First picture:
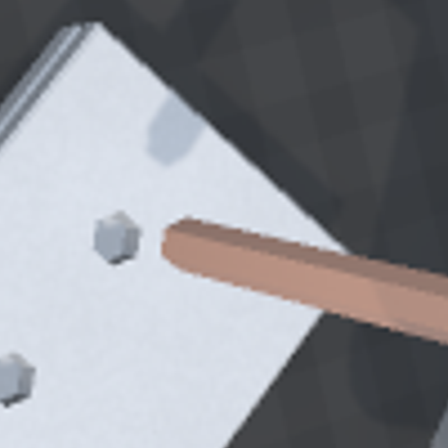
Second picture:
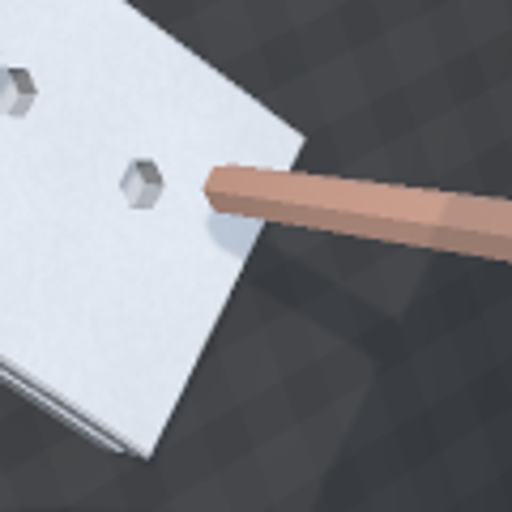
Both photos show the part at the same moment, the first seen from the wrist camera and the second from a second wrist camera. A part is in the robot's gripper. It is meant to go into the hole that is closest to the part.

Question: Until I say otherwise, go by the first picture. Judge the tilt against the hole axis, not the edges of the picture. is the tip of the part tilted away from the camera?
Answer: no
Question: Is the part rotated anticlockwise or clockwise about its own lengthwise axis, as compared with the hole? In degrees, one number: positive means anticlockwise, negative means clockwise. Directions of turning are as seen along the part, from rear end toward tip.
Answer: 4.3
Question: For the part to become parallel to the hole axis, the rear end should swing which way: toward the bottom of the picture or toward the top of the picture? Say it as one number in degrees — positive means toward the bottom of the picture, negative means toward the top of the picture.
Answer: -5.1
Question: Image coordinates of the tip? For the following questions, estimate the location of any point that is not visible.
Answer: [181, 243]
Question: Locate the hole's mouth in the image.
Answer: [117, 238]
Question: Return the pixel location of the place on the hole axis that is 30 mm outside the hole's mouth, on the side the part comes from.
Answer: [296, 248]
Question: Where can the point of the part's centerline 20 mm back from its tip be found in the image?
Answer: [319, 278]
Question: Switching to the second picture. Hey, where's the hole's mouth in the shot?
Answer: [142, 184]
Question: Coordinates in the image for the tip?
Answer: [223, 187]
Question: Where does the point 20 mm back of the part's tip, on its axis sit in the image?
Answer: [366, 209]
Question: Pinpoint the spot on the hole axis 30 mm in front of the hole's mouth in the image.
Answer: [371, 192]
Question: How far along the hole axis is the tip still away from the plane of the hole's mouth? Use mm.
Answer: 11.8 mm
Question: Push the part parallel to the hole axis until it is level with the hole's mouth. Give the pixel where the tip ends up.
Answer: [141, 185]
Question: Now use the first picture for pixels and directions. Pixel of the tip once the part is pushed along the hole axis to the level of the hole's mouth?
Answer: [117, 239]
